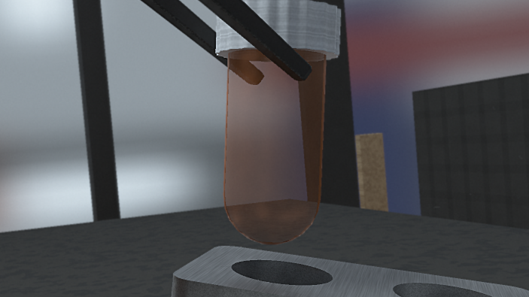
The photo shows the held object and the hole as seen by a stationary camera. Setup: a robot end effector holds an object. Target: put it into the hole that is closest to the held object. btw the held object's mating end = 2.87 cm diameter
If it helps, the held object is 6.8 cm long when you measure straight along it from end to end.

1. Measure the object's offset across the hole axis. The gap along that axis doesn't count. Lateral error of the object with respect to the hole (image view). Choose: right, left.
Left

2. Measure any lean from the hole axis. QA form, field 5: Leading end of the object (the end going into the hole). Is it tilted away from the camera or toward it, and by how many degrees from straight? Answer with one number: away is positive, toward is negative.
-3°

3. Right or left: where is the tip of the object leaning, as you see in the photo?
right
